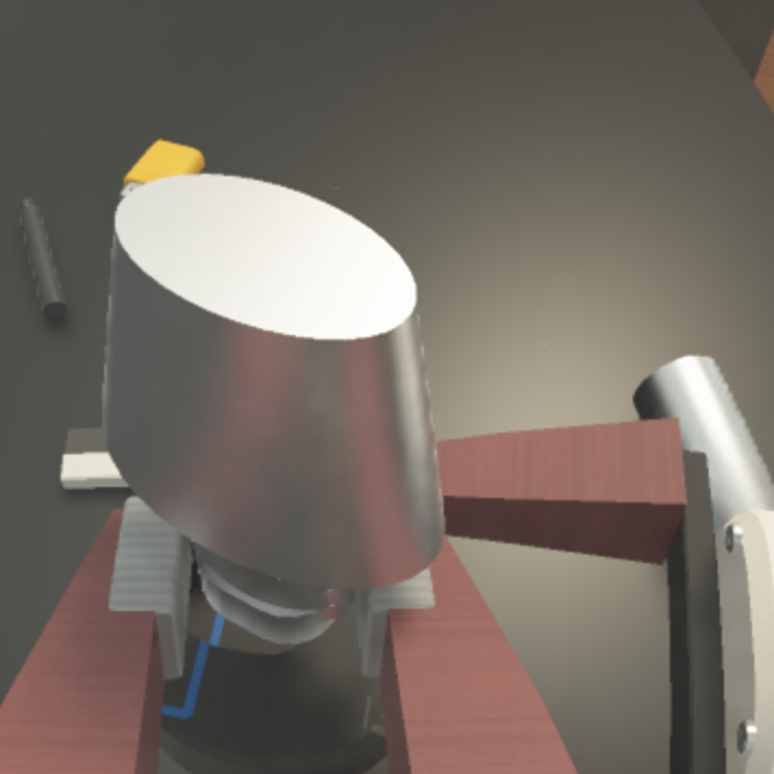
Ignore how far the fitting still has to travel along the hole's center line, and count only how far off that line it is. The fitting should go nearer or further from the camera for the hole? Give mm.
Further, 4.5 mm.
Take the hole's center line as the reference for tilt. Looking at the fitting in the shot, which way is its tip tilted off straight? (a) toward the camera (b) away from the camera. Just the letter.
b
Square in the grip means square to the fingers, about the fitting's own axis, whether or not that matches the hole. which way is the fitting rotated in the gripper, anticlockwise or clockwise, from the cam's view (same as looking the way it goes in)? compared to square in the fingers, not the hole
clockwise
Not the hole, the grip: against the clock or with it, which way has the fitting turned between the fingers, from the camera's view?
with
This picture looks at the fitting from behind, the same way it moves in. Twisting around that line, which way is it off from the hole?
Clockwise.
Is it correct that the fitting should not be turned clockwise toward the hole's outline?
Yes
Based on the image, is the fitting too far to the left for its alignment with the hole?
No
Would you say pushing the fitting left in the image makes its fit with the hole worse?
No
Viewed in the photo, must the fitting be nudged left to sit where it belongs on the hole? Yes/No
Yes
